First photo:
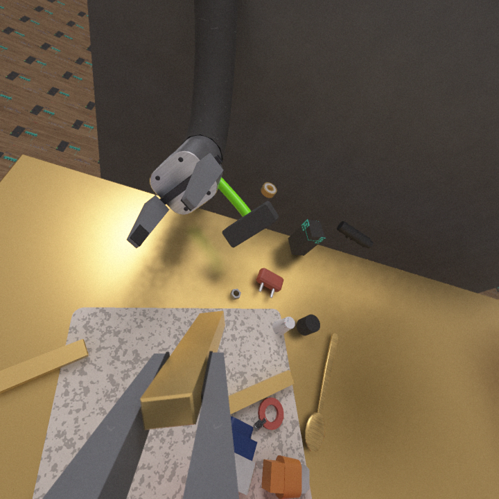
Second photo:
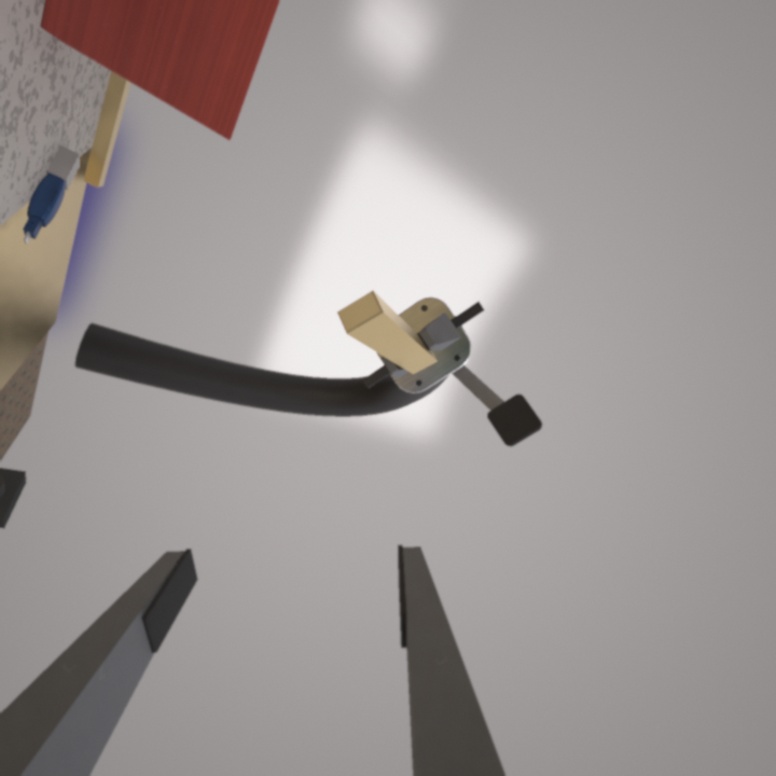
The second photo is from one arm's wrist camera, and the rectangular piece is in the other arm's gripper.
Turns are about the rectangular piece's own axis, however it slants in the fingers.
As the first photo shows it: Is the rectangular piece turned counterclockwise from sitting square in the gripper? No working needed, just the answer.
Yes
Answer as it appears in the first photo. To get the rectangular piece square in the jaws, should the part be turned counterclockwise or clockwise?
Clockwise
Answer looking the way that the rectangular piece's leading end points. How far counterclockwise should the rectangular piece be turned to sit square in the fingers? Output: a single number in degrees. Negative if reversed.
-5
